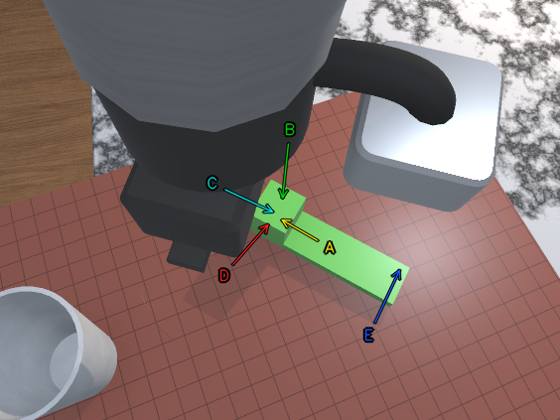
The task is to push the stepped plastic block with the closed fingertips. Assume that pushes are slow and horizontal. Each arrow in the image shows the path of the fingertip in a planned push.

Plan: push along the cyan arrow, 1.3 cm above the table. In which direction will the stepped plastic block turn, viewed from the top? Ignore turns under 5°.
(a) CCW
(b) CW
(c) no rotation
c
